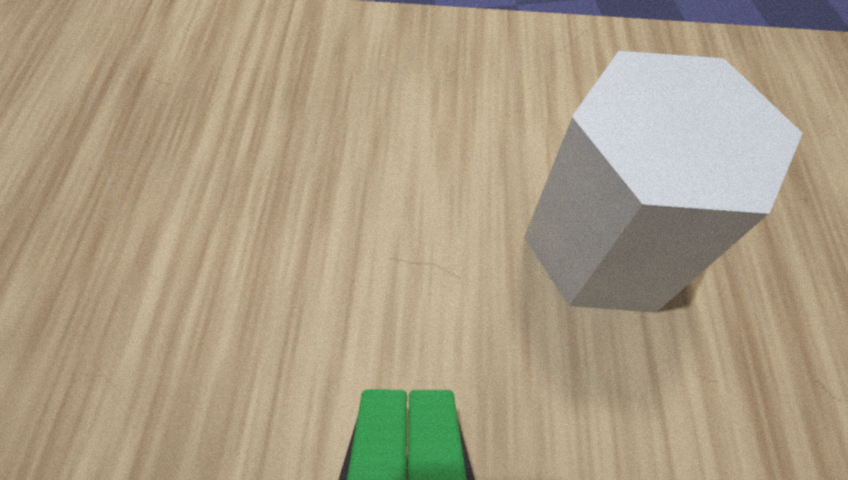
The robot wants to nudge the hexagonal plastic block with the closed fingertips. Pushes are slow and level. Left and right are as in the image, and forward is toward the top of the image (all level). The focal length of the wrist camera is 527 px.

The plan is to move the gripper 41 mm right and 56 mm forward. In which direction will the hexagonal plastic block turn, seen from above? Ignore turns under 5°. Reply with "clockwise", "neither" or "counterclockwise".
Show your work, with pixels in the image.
The push goes from (407, 420) to (584, 175).
In the image, it goes mostly up.
The center of mass is at (639, 194). Projected to the push's height, it's at (624, 215).
The push's line passes left of the center of mass.
Pushing up, left of the center of mass, turns it clockwise.
Answer: clockwise

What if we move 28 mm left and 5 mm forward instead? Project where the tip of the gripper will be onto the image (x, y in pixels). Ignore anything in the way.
(258, 394)
